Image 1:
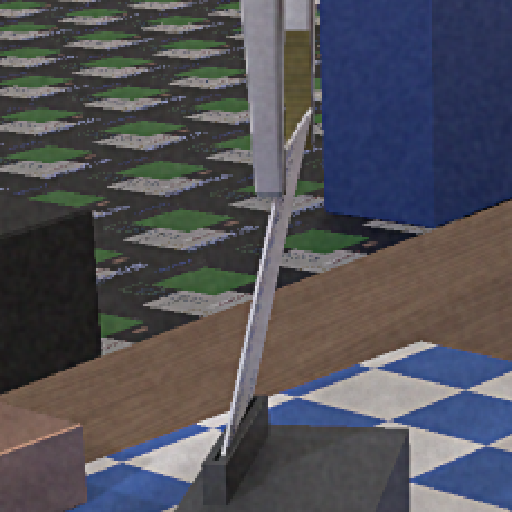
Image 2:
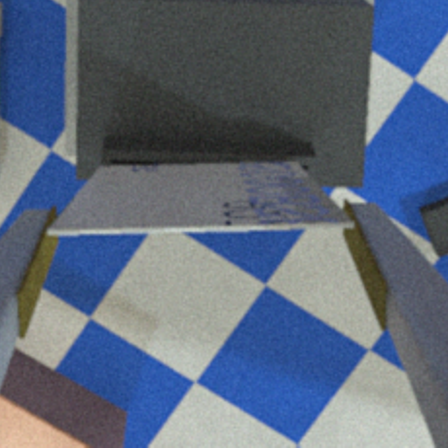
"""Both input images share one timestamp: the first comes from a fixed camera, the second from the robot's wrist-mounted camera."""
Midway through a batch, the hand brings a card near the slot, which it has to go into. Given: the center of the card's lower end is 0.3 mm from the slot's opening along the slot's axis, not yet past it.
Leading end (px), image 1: x=238, y=423
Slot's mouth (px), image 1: x=236, y=427
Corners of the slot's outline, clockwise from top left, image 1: x=252, y=398, x=257, y=398, x=218, y=459, x=213, y=459
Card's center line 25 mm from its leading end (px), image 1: x=255, y=340
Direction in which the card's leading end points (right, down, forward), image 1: [-0.21, 0.90, 0.38]
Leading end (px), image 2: x=198, y=165
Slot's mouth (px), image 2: x=208, y=165
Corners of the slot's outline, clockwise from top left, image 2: x=113, y=160, x=304, y=165, x=303, y=170, x=113, y=164
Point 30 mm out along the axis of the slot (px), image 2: x=211, y=210
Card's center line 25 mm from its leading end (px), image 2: x=198, y=178
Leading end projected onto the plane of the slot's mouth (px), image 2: x=198, y=165
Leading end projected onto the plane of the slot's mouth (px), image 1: x=238, y=424

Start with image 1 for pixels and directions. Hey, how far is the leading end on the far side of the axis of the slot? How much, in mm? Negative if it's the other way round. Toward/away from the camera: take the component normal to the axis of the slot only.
+2.8

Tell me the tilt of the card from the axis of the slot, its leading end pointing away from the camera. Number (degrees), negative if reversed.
+2

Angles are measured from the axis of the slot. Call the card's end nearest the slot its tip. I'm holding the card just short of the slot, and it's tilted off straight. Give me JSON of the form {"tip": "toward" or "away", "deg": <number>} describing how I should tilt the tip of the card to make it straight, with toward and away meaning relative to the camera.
{"tip": "toward", "deg": 2}

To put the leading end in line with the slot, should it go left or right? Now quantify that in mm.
Left, 0.6 mm

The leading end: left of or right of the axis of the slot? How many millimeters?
Right, 0.6 mm

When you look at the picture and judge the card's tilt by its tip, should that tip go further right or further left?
The tip should go further right.

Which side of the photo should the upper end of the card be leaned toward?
The left.

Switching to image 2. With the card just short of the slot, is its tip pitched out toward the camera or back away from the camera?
Back away from the camera

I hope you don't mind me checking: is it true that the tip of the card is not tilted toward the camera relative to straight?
Yes

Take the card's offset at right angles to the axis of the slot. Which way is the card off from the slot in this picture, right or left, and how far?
Left, 2.9 mm

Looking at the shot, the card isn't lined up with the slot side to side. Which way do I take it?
Right
